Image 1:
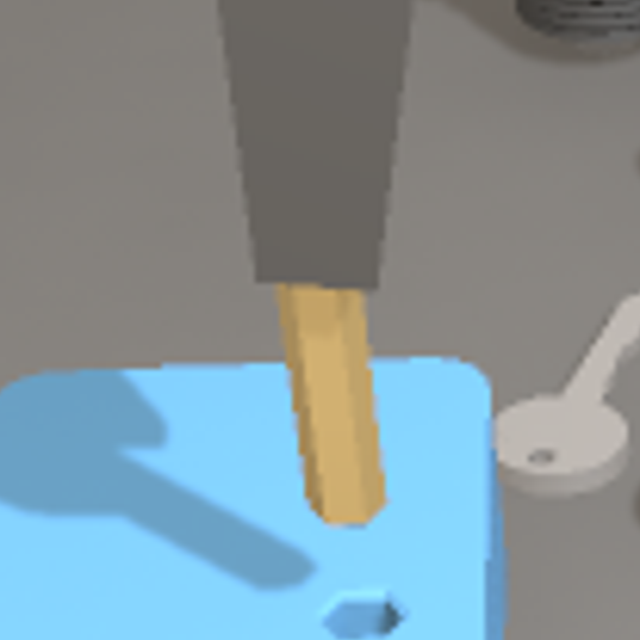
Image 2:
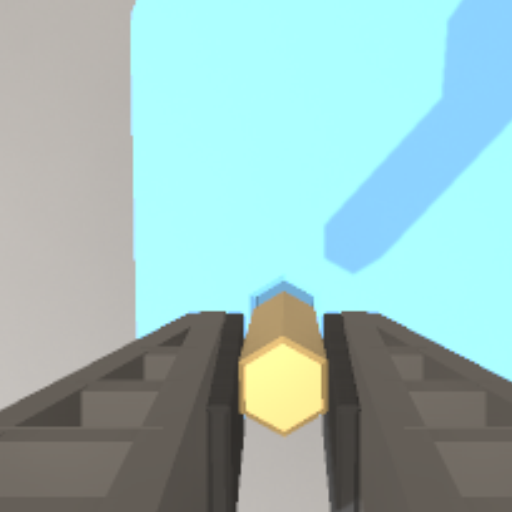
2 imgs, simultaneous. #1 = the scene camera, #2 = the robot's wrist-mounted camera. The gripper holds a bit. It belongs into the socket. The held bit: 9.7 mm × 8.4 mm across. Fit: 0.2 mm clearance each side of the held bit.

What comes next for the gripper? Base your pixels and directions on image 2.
It's lined up and straight, so guide it straight in.
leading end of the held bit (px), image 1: [347, 509]
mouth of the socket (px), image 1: [361, 613]
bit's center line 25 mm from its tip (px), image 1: [323, 322]
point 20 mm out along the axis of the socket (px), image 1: [343, 473]
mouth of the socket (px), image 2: [285, 314]
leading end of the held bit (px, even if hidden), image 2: [284, 325]
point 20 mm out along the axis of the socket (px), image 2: [284, 329]
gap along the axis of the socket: 15 mm
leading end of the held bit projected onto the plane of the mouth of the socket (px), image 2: [284, 314]
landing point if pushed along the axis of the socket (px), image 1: [361, 614]
